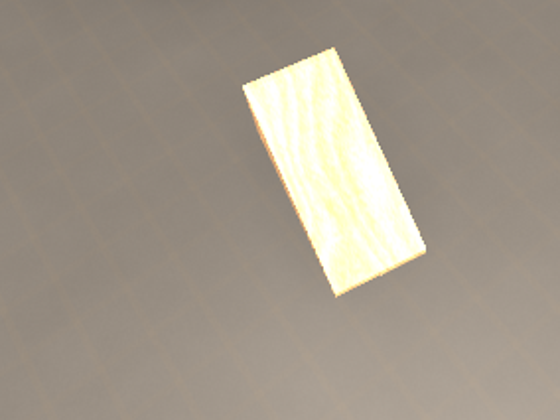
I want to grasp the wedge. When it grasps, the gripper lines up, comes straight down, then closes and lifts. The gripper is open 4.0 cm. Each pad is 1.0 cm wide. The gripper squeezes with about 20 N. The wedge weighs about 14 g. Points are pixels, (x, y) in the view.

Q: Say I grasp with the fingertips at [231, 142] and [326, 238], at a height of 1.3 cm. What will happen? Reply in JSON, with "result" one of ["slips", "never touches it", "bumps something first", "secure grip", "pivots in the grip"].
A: {"result": "slips"}
